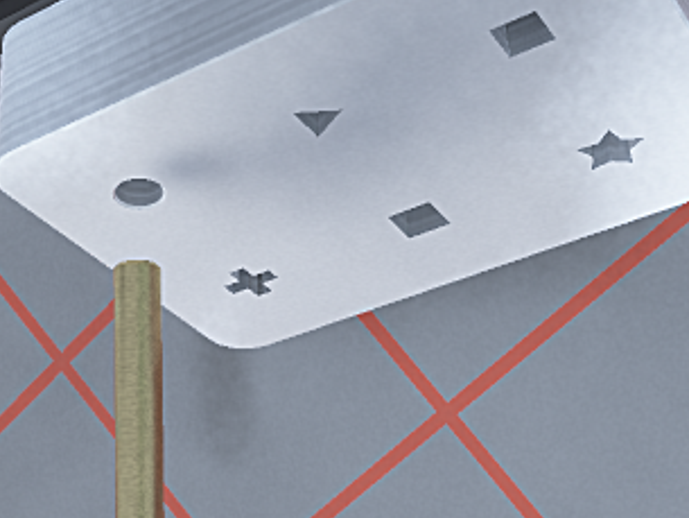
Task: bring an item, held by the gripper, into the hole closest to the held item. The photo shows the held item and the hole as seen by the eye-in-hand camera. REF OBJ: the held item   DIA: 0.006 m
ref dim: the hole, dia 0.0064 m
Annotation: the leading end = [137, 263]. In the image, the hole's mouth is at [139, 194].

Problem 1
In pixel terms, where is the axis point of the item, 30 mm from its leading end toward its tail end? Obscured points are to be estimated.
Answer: [139, 503]
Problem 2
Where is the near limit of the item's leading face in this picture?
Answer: [137, 259]
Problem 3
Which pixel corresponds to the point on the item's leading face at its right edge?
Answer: [156, 263]
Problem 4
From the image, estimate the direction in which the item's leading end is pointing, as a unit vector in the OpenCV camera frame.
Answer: [-0.02, -0.99, 0.15]
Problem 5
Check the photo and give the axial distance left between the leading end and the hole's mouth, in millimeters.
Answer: 12.1 mm
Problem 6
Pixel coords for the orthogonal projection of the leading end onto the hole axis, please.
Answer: [138, 272]
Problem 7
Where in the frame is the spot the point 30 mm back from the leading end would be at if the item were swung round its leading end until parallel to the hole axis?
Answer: [134, 481]
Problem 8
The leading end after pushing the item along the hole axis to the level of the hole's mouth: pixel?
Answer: [138, 185]
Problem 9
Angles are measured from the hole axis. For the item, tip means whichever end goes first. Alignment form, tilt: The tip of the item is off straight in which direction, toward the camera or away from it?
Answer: The tip is off straight by 21° toward the camera.
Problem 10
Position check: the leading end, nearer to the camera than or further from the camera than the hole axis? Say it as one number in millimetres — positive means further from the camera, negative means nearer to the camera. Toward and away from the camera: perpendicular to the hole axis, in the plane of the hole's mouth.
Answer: -2.1
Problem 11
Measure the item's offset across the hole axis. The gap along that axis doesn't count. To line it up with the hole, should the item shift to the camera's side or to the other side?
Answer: the other side
